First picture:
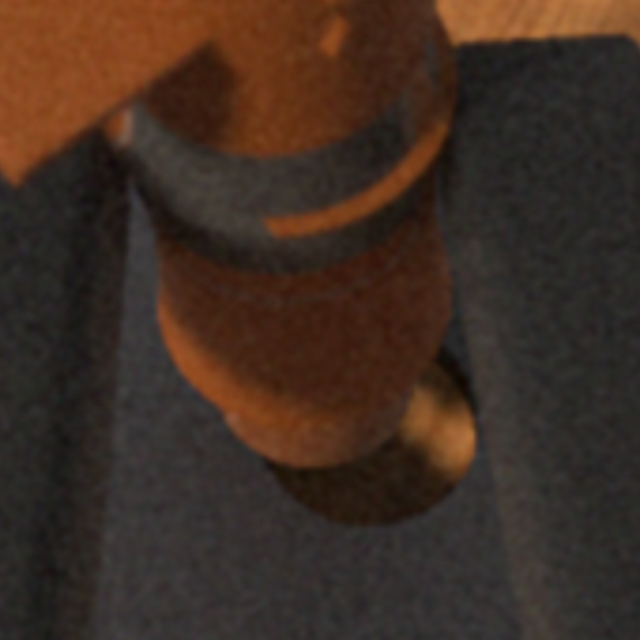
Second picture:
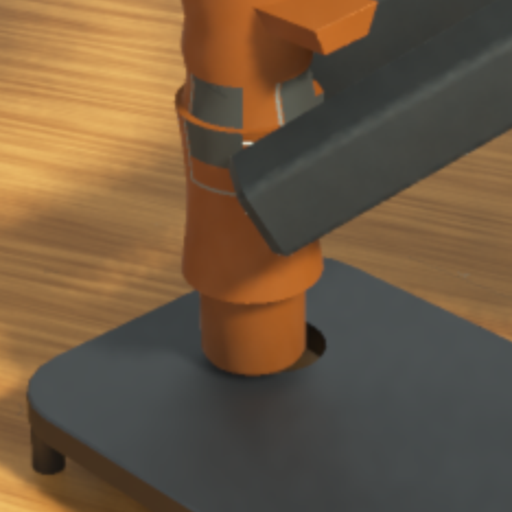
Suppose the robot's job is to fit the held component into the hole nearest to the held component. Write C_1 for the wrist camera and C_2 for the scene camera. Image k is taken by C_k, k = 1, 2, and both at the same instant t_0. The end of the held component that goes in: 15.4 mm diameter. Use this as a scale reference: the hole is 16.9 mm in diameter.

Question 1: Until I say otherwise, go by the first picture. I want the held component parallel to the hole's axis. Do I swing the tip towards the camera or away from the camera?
away

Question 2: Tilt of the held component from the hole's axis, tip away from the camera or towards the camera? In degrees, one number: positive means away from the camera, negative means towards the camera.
-2

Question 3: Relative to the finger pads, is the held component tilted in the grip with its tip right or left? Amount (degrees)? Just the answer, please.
2 degrees right

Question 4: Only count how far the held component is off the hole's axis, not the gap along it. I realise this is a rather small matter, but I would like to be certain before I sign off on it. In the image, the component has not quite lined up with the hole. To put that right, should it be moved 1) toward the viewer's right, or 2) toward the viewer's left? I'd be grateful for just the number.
1

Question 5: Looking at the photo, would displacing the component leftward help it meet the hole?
No

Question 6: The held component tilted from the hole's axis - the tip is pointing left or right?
right
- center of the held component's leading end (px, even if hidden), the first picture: (315, 373)
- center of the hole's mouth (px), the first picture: (366, 417)
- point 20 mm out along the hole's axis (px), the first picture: (371, 311)
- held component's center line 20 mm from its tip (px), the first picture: (299, 251)
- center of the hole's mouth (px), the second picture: (269, 342)
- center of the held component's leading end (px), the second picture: (253, 346)
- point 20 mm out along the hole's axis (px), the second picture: (272, 225)
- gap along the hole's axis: 1.8 mm
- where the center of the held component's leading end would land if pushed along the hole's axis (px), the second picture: (253, 357)
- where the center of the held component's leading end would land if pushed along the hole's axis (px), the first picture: (315, 382)
